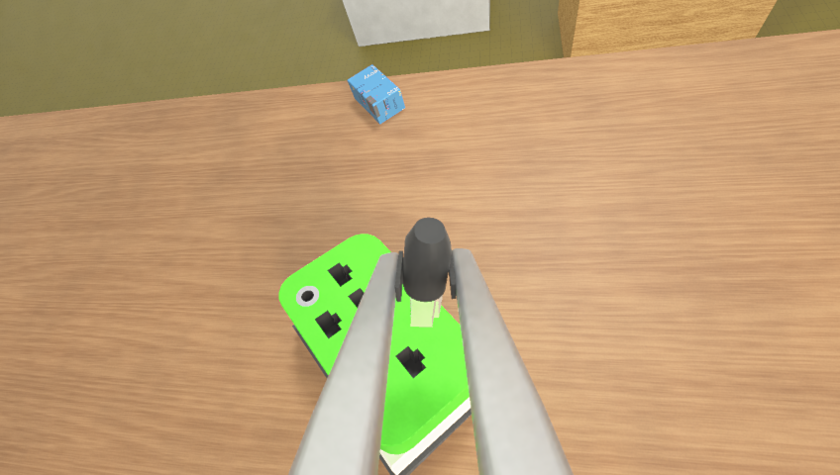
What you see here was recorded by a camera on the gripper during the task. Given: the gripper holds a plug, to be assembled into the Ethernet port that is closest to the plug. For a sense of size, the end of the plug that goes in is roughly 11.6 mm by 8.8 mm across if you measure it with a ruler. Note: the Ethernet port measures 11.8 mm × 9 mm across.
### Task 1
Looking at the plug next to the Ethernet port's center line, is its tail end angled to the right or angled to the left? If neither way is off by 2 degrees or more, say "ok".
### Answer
right

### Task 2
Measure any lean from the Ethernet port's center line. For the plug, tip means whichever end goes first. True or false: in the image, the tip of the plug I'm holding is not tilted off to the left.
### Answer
False

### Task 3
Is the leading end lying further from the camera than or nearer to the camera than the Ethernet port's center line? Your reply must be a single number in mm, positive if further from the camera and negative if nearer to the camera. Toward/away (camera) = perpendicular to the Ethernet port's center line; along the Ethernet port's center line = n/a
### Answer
0

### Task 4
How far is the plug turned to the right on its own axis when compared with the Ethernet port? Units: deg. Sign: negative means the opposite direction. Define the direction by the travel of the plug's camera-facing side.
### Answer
-38

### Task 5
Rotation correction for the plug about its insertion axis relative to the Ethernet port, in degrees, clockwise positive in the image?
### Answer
-38

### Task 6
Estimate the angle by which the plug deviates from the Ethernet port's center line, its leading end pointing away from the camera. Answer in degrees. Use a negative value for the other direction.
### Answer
-7

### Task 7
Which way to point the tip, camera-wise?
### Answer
Away from the camera.

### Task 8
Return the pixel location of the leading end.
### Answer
(420, 311)

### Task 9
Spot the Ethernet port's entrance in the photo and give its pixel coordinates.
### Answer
(410, 361)

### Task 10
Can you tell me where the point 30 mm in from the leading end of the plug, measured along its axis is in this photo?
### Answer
(428, 246)

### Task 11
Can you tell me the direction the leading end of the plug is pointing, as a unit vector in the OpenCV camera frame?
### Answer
[-0.06, 0.69, 0.72]

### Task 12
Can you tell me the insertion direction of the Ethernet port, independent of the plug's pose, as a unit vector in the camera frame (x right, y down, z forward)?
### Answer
[0.05, 0.58, 0.81]

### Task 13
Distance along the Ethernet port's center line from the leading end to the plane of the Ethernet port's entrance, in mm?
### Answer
44 mm

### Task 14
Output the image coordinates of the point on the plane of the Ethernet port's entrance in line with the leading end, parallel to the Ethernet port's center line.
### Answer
(426, 358)

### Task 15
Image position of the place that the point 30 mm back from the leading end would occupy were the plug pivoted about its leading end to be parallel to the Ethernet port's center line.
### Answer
(415, 259)

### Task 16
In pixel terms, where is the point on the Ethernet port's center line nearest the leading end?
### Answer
(400, 315)
